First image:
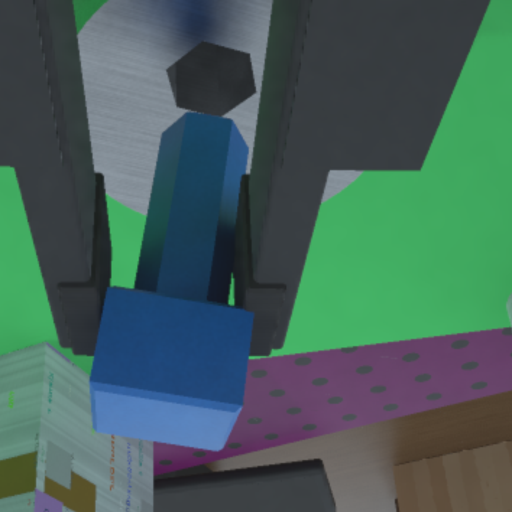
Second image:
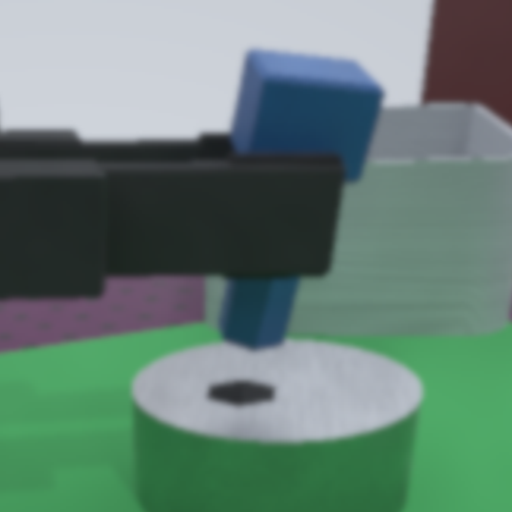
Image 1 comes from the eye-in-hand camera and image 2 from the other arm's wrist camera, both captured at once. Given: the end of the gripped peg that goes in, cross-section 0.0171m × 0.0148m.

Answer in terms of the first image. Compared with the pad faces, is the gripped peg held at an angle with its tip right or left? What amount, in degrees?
right, 8°
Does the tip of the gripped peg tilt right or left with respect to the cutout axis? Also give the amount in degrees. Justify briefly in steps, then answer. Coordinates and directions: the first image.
Tip at [206, 136]
50 mm back along its center line: [168, 373]
If it were straight, that would be at [217, 357]
The difference has a component of 50.4 px left
At about 5.96 px/mm, that's 50.4 / 5.96 = 8.5 mm
Its tail end leans asin(8.5 / 50) = 10° that way, so its tip points right
=> right, 10°
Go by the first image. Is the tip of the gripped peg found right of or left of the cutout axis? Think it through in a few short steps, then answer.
Tip at [206, 136], cutout at [212, 81]
Gap along the axis ≈ 14.5 mm
Pushed straight in, it lands at [203, 85]
Its miss has a component of 8.6 px left
Scale that way ≈ 4.96 px/mm
Offset = 8.6 / 4.96 = 1.7 mm
=> left
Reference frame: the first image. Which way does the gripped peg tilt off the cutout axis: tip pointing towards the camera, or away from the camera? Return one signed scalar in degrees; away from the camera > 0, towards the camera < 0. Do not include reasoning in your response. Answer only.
-7
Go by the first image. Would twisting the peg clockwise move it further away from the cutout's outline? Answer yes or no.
No
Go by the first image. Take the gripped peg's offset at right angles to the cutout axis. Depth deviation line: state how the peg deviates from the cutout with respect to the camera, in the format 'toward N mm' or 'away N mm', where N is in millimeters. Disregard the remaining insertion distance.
away 0.8 mm
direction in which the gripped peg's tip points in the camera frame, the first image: [0.13, -0.93, 0.35]
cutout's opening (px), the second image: [241, 392]
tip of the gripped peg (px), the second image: [249, 337]
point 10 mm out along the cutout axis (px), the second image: [242, 354]
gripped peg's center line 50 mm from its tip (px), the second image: [302, 114]
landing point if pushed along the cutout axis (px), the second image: [246, 394]
